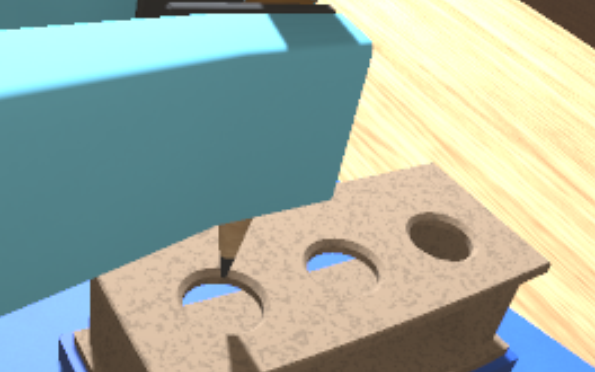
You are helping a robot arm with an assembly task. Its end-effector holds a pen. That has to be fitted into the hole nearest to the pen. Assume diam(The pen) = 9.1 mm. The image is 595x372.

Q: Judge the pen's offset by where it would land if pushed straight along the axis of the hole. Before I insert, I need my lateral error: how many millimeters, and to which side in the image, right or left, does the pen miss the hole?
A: 0.7 mm, left
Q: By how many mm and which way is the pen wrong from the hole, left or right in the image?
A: 0.7 mm left
